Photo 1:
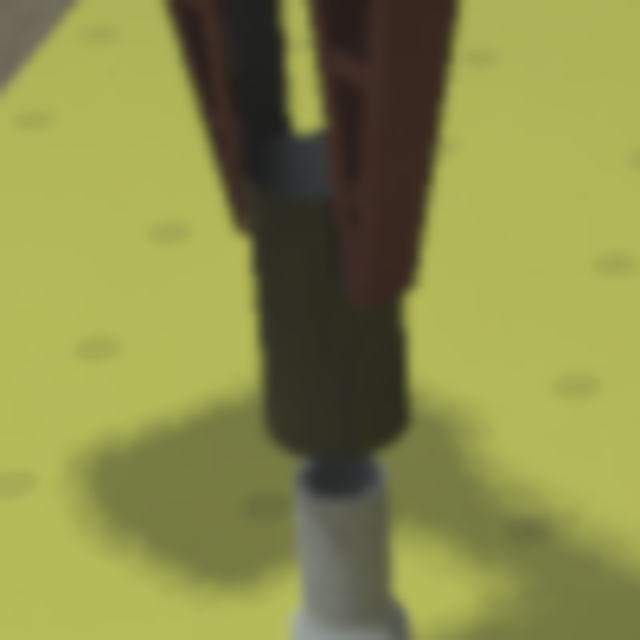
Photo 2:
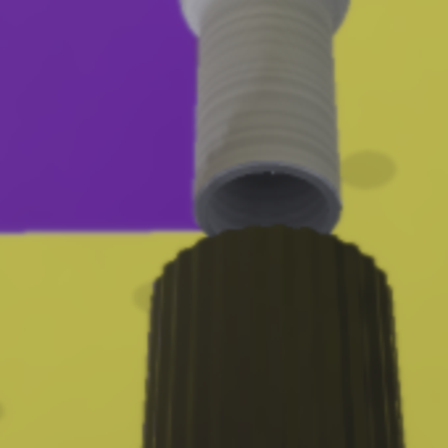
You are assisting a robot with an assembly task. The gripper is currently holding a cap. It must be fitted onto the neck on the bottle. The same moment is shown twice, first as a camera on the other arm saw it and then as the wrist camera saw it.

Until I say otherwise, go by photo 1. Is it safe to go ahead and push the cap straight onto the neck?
Yes. It's lined up and straight, so slide it straight on.
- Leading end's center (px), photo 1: (338, 421)
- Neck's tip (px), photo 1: (340, 475)
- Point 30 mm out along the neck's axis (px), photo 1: (323, 231)
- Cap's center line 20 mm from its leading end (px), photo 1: (327, 257)
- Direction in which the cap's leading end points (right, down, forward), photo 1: [0.01, 0.87, 0.49]
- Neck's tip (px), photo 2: (267, 211)
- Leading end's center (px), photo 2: (271, 301)
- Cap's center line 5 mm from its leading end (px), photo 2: (272, 372)
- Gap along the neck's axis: 6.9 mm
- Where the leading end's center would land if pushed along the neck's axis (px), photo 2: (270, 212)
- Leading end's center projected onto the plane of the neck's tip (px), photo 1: (342, 475)
